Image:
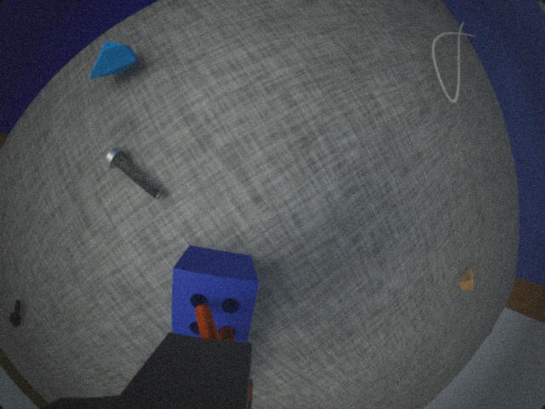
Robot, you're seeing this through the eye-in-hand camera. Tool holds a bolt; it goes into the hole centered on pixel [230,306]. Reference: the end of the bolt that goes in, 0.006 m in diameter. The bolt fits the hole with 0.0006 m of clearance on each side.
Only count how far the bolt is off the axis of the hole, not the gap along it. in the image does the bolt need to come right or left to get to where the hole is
right

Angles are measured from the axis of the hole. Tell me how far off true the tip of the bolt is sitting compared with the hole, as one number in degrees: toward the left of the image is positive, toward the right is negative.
14°
